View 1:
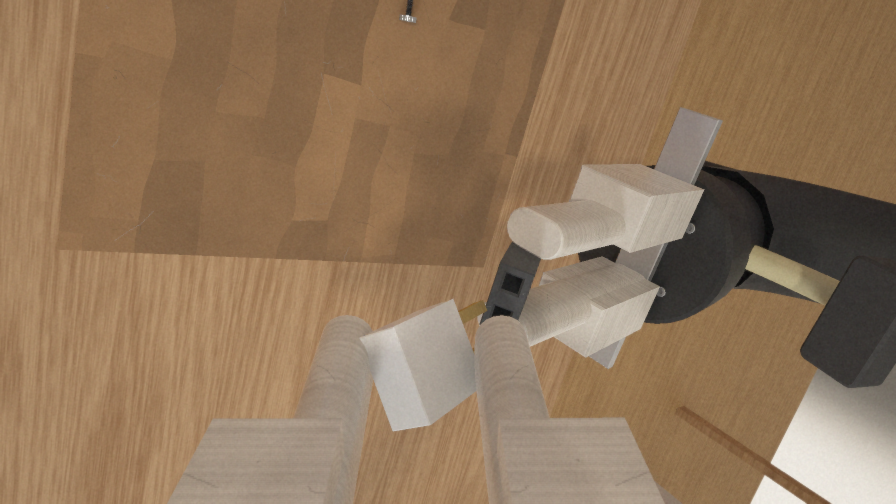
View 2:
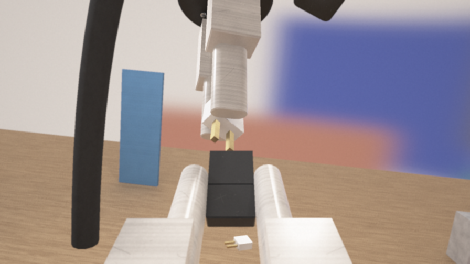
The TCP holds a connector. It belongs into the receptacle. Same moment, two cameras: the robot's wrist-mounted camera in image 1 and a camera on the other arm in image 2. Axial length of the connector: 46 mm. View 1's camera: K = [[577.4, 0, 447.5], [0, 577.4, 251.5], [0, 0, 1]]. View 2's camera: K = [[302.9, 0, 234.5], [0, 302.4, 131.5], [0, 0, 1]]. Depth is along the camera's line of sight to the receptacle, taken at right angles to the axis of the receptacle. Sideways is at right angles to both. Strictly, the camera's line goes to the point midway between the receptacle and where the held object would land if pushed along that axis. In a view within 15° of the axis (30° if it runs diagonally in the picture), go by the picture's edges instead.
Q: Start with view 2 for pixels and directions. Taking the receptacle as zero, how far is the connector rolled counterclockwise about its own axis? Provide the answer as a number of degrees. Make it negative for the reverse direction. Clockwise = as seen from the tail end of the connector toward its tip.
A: 43

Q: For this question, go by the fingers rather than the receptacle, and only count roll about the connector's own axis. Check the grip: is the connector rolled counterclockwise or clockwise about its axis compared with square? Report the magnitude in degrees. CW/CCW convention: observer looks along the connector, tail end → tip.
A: 26° counterclockwise

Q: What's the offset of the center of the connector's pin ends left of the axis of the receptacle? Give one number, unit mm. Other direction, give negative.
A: 5.4

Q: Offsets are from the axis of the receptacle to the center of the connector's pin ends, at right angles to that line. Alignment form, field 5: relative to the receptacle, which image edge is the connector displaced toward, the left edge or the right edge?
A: Left edge

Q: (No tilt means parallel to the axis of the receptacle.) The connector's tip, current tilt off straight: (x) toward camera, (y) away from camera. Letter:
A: x

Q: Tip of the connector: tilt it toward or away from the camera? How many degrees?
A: Away, 19°

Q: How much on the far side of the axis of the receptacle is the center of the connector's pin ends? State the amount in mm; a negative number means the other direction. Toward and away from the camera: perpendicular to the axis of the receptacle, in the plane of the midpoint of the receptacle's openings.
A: 2.7

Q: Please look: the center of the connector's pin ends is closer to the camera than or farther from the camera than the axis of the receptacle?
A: Farther
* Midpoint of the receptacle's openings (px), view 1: (505, 300)
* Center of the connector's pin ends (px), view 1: (487, 324)
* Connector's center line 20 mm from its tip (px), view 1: (452, 345)
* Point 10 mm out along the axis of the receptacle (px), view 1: (499, 313)
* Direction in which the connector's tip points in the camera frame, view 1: [0.56, -0.19, 0.81]
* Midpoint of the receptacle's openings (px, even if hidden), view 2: (231, 156)
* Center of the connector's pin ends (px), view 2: (222, 145)
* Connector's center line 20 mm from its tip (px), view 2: (223, 128)
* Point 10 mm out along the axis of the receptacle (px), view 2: (231, 142)
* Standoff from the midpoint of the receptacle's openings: 9.5 mm
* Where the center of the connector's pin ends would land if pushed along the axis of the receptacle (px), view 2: (221, 158)
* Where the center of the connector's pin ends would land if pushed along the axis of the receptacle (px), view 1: (493, 312)

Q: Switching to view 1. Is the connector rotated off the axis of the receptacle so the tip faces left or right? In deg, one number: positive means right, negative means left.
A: 19

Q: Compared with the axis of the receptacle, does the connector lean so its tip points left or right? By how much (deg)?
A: 19° right

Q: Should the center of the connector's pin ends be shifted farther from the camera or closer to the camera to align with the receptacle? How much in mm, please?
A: 5.7 mm closer

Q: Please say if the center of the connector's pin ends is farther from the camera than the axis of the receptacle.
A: Yes
